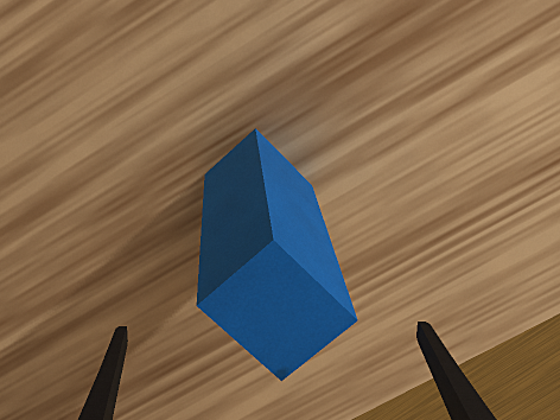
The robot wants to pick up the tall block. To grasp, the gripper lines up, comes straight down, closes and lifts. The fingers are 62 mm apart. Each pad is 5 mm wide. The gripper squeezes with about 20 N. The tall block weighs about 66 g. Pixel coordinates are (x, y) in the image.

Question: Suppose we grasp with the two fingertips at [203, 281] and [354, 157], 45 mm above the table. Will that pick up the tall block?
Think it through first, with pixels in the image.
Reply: Way in: clear.
The fingers overlap it by 46 mm from their tips.
Width at the pads: 25 mm
Once gripped, the pads press on it head-on.
Weight: about 66 g
Center of mass: [266, 233], 1 mm horizontally from the middle of where it's gripped
The pads can hold that.
Answer: Yes
